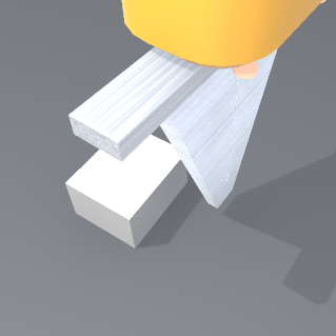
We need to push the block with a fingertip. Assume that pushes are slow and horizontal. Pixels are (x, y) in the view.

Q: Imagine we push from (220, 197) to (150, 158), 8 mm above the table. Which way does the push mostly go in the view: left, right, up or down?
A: left

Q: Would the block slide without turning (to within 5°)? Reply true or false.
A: false
